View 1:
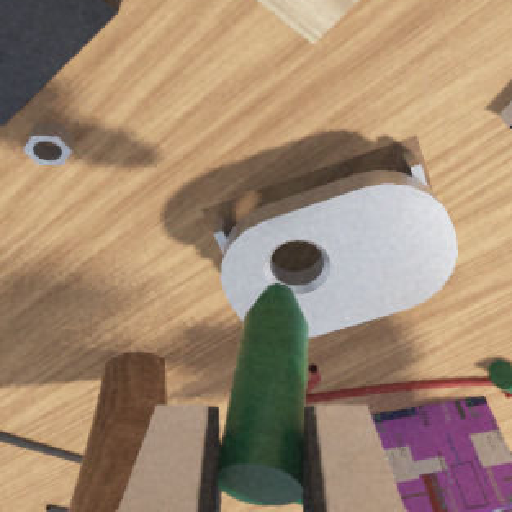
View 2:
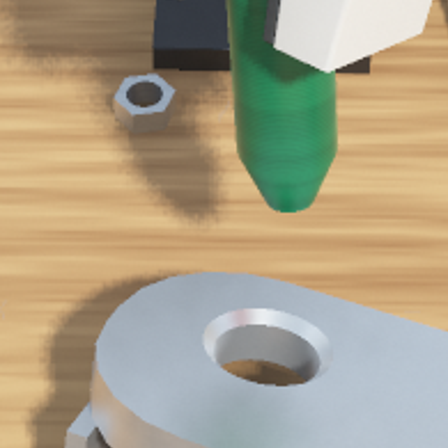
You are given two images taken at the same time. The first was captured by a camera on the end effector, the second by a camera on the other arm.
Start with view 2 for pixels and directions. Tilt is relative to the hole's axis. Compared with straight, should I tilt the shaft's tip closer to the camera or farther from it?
Closer to the camera.

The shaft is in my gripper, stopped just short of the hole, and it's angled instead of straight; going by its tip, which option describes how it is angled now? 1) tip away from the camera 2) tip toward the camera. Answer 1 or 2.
1

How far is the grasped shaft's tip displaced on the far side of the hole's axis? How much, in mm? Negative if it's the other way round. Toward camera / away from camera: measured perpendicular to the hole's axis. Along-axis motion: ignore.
9.5

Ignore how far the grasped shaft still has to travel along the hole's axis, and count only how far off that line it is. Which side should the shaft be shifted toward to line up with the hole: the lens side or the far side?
the lens side

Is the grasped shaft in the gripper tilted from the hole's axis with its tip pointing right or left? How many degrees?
11° right
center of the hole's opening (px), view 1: [297, 267]
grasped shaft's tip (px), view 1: [279, 293]
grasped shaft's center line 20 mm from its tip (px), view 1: [270, 377]
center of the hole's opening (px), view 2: [268, 345]
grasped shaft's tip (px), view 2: [290, 199]
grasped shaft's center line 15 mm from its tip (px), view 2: [285, 107]
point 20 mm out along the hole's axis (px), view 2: [289, 224]
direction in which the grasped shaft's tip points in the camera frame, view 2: [0.05, 0.89, 0.45]
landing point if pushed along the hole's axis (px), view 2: [271, 309]
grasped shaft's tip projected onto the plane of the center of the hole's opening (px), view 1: [276, 244]

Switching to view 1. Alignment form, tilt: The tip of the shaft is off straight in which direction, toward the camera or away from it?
The tip is off straight by 8° toward the camera.

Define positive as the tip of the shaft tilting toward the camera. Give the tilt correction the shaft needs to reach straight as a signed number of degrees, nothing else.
-8
